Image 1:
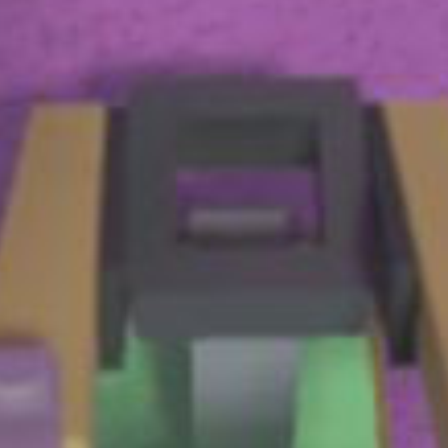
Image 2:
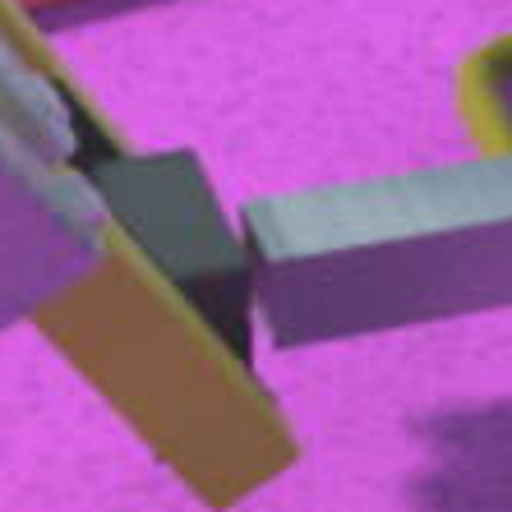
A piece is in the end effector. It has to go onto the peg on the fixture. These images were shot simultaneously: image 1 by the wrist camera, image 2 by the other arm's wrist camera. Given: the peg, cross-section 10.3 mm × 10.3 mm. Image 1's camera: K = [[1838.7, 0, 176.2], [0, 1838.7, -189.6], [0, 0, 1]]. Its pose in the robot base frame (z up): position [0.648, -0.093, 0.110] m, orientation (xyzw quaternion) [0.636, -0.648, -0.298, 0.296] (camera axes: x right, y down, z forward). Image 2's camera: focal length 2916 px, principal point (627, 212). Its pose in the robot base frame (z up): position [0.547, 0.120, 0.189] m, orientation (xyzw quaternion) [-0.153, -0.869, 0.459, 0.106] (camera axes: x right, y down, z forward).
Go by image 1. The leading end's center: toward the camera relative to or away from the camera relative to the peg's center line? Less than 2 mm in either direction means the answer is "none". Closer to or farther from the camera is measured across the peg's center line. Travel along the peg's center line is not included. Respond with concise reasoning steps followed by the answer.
Image 1: leading end at (246, 231), peg at (246, 261)
Image 2: leading end at (224, 294), peg at (256, 276)
Let g be the gap along the axis, d the offset away from image 1's camera, and s the offset to the right in image 1
s ≈ -0.1 mm
In image 1 it looks 2.6 mm out along the axis: 0.45 g + 0.89 d = 2.6
In image 2 it looks 3.2 mm out along the axis: 0.98 g + 0.13 d + 0.16 s = 3.2
Solving: g = 3.1 mm, d = 1.4 mm
=> none
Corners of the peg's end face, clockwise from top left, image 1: (190, 211), (300, 210), (305, 313), (191, 314)
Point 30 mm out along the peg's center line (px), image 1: (251, 88)
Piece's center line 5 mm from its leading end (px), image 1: (247, 205)
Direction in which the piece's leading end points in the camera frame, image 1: [0.02, 0.65, 0.76]
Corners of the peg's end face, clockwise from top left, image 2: (240, 201), (269, 261), (272, 352), (243, 290)
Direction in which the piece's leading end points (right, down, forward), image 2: [0.93, -0.17, 0.32]
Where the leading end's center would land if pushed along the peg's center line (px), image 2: (256, 288)
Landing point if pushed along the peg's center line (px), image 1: (246, 247)

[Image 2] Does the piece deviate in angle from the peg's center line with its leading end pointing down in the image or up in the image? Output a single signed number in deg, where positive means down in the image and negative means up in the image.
0

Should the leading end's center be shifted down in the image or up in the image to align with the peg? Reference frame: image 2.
Up
